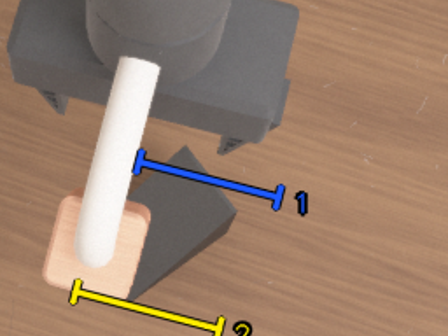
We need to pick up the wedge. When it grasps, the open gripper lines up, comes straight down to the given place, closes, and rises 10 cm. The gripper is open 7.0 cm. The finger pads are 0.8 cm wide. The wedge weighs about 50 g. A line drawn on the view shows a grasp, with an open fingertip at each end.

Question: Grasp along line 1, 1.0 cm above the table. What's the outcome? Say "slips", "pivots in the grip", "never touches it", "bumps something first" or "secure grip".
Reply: slips
